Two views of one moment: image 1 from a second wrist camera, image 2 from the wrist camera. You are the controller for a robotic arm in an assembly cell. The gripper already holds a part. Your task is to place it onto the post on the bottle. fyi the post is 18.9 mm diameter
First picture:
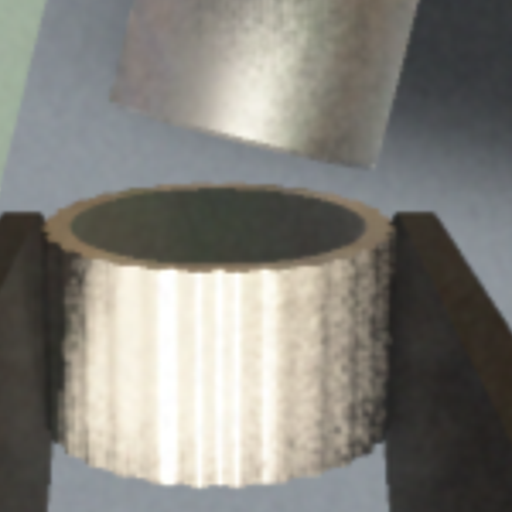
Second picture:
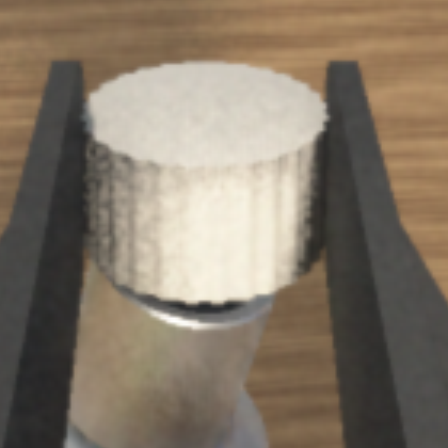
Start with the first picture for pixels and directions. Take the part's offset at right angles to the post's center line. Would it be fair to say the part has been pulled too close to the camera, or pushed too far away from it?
pulled
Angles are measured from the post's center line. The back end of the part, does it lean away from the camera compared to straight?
Yes
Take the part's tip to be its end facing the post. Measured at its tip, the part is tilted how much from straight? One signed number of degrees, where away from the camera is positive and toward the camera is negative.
-10°
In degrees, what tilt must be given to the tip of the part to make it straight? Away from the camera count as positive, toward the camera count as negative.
+10°
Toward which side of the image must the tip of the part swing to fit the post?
Right
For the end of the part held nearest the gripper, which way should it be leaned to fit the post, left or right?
left
